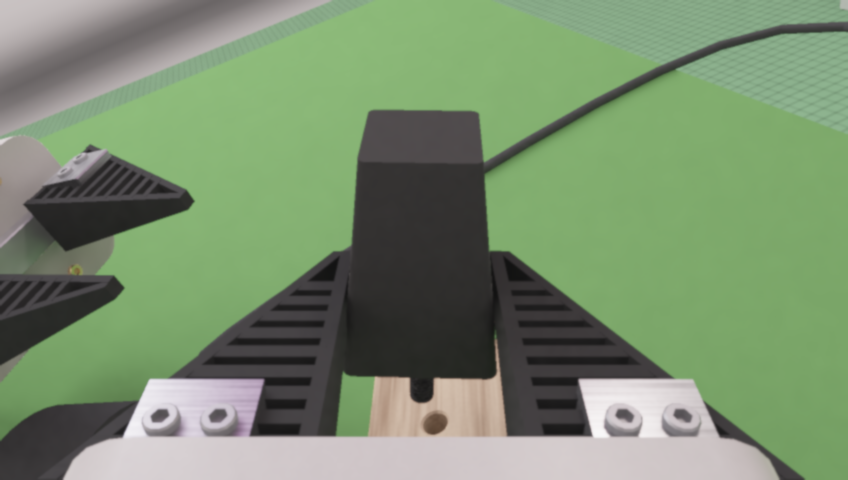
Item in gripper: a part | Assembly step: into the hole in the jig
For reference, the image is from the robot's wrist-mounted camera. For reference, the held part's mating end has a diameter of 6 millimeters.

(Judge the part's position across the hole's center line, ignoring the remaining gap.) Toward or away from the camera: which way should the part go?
Away from the camera
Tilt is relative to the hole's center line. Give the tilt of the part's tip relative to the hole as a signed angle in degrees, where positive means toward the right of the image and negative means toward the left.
-16°
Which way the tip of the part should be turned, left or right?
It should be turned to the right.
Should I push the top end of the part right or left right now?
Left
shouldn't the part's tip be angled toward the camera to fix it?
yes
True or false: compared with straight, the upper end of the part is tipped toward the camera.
True
